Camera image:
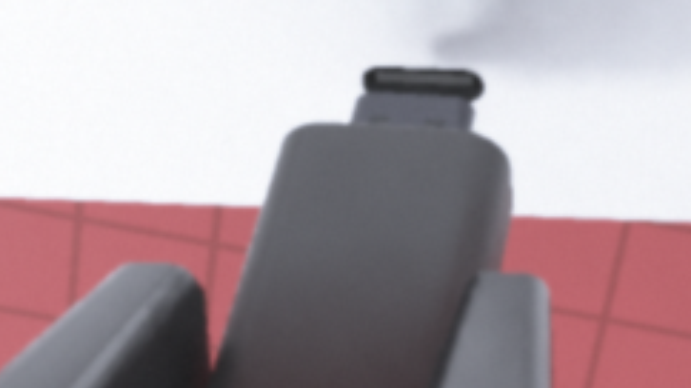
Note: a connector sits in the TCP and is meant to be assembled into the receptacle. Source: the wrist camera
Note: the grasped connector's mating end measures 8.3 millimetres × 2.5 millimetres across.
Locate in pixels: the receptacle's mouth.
(423, 84)
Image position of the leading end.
(415, 107)
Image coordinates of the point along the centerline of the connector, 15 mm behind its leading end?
(379, 250)
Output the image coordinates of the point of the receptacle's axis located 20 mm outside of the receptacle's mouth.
(390, 250)
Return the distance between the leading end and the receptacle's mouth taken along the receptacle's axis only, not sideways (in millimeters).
4 mm
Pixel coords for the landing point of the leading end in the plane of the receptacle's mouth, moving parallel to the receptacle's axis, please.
(422, 72)
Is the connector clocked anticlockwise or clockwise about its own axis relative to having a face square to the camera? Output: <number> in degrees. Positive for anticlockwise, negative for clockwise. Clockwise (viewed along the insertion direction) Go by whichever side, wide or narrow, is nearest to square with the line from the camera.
15.5
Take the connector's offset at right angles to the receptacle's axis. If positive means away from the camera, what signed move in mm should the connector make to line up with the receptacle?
+1 mm
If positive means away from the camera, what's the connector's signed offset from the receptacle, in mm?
-1 mm
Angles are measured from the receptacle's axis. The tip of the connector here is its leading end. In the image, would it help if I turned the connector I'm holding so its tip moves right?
No
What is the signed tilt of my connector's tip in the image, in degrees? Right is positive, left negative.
1.8°
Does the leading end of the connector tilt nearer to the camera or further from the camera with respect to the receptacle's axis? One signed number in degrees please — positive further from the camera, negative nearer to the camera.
-6.0
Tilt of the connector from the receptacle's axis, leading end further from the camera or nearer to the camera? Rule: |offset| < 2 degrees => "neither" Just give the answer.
nearer
